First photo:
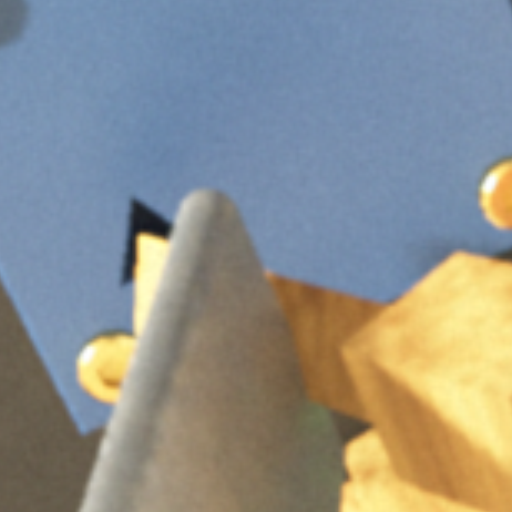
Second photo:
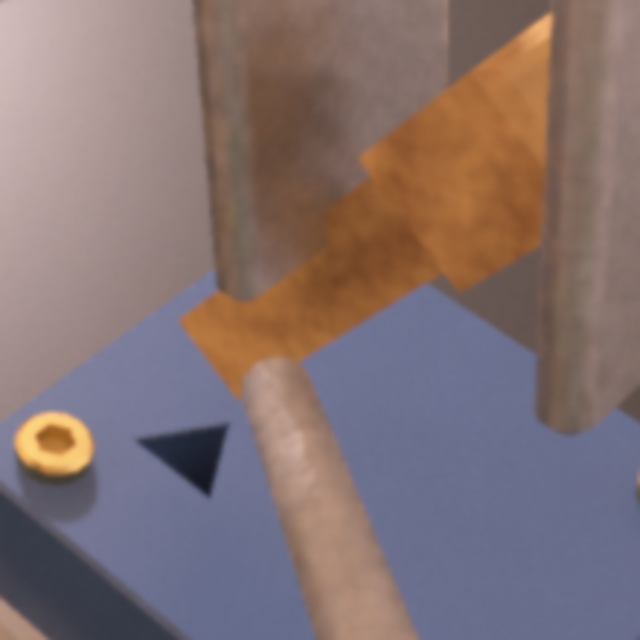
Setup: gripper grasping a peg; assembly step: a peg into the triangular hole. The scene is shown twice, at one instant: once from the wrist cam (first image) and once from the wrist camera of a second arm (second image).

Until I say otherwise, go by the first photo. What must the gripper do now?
Swing the peg's tail end 28 degrees left and 4 degrees away from the camera, pivoting on its leading end. Shift the peg 1.7 mm away from the camera. Then slide it straight in.

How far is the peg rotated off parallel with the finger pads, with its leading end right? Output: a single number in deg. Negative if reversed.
-45

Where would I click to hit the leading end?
(162, 284)

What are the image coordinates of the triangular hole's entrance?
(155, 245)

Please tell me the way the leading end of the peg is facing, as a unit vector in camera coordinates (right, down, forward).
[-0.67, -0.05, 0.74]

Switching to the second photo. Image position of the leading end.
(226, 345)

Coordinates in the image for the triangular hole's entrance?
(191, 453)

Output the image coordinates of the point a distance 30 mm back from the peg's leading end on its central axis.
(457, 187)

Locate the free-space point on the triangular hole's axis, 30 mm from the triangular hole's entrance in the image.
(249, 176)

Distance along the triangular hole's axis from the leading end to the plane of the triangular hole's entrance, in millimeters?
11.7 mm

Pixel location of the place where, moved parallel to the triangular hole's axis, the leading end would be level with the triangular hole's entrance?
(205, 442)

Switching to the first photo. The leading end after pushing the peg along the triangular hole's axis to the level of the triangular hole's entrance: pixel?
(147, 227)

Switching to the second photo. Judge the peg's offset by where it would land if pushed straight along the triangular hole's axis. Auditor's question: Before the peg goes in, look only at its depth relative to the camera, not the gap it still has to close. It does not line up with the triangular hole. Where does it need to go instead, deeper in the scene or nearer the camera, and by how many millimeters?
Nearer the camera, 1.4 mm

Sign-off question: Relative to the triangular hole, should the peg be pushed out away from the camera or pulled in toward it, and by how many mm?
In toward the camera, 1.4 mm
